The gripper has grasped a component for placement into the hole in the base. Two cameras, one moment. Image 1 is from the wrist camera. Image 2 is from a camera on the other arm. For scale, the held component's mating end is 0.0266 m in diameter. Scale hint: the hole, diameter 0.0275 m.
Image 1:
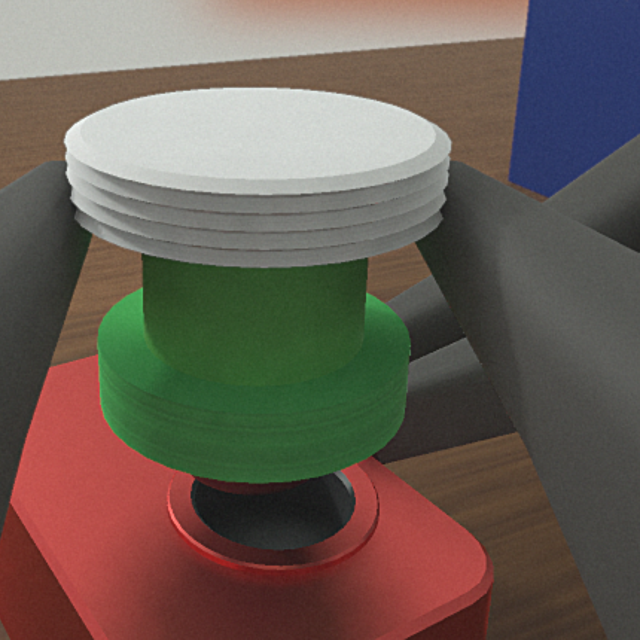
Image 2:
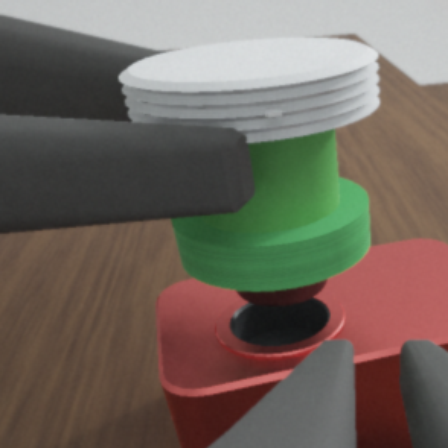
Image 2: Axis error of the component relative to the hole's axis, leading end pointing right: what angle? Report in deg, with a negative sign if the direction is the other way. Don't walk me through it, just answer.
0
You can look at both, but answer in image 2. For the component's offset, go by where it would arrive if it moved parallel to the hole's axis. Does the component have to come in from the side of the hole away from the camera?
Yes
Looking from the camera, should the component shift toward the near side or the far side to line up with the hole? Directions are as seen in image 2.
Near side
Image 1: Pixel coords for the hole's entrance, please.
[272, 493]
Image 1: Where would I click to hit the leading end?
[250, 449]
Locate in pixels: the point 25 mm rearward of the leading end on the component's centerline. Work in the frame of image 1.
[253, 319]
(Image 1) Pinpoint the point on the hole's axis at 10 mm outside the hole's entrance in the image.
[274, 445]
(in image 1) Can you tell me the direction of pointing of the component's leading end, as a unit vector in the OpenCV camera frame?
[0.00, 0.94, 0.34]
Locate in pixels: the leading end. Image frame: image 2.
[281, 284]
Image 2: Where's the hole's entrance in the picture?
[280, 318]
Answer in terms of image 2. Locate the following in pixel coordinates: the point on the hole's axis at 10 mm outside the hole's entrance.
[275, 287]
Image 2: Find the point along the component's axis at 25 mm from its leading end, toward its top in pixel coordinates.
[269, 198]
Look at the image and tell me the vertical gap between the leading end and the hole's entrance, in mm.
8.9
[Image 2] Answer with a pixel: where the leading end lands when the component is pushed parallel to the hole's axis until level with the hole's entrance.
[285, 311]
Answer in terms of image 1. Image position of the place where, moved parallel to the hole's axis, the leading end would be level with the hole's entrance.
[250, 492]
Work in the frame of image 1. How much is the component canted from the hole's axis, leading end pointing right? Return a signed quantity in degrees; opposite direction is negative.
0
